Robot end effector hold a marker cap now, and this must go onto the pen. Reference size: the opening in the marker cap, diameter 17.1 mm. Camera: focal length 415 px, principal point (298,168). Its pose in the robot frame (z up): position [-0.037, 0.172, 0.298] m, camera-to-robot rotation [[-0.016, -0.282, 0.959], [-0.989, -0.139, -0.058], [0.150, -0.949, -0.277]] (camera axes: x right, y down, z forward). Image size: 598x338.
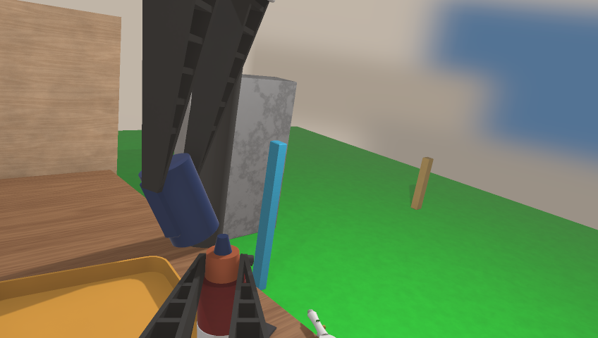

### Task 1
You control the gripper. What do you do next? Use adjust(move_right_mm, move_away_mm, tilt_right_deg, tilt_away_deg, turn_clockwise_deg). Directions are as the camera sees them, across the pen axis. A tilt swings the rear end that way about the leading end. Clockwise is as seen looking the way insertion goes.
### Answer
adjust(10.9, 5.1, 20, 3, 0)
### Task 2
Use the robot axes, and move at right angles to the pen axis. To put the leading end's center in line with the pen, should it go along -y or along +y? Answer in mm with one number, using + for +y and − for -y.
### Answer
-9.7
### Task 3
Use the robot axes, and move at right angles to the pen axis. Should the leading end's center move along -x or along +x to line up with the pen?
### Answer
+x
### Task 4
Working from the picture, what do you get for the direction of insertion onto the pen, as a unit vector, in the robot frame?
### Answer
[-0.01, -0.10, -0.99]
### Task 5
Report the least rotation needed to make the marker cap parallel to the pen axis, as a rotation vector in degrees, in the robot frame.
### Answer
[19, 7, -1]
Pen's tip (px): (222,235)
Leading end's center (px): (195,233)
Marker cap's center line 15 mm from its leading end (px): (181,201)
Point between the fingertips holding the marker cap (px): (171,183)
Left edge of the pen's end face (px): (217,236)
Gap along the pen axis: 4.2 mm
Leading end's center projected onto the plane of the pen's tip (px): (196,242)
